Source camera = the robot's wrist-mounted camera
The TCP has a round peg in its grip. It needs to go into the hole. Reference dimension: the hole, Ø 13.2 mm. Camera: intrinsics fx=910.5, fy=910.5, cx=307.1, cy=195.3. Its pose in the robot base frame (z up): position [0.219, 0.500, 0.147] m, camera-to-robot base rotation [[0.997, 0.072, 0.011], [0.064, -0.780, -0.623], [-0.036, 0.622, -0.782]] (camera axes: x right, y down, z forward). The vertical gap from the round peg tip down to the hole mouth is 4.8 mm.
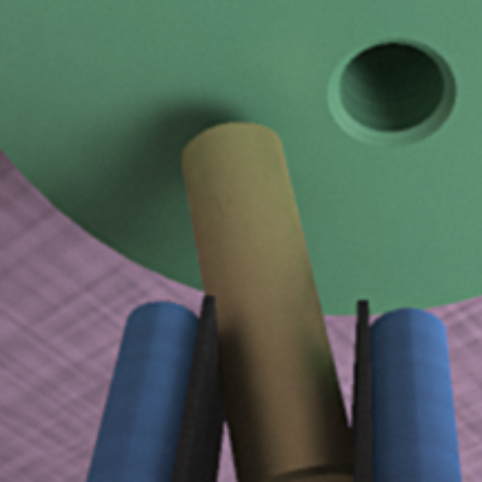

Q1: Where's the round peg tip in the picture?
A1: (230, 149)
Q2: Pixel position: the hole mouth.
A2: (391, 94)
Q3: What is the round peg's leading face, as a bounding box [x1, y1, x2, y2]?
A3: [186, 121, 274, 174]
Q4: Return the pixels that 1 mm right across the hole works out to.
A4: 8.0
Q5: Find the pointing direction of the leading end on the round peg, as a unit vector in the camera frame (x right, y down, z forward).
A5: [-0.21, -0.83, 0.52]
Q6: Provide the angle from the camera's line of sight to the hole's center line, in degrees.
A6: 32.3
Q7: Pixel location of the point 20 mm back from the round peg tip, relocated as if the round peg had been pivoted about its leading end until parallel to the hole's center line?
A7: (211, 257)
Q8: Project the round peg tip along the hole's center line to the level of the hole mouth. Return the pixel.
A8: (234, 127)
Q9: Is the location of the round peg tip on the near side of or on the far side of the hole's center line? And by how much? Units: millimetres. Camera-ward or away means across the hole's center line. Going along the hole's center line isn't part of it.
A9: 6 mm to the far side
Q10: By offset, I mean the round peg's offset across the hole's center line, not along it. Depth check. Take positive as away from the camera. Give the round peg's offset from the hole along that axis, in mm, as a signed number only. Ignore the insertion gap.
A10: +6
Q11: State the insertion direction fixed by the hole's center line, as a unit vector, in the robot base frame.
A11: [0.00, 0.00, -1.00]
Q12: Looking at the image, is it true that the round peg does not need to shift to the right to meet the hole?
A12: No
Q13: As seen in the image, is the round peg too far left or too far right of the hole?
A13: Too far left
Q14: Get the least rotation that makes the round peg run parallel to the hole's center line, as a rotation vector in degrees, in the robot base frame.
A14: [-18, -16, 0]
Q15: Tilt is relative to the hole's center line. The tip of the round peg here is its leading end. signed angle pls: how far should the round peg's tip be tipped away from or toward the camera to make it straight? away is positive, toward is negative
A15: +19.0°
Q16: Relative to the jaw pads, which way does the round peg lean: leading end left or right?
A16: Left
